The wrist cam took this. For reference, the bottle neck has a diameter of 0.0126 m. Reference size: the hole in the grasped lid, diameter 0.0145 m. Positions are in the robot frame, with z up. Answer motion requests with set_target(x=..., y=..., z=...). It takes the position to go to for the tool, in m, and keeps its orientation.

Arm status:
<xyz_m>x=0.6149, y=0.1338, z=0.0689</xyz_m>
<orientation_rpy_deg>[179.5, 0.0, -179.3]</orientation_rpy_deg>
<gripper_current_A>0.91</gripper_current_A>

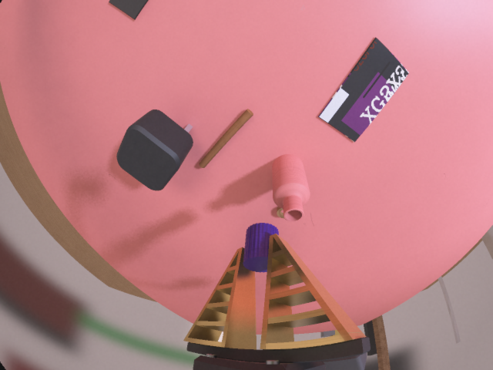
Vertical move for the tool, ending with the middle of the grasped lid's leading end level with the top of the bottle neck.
set_target(x=0.6149, y=0.1338, z=0.0613)
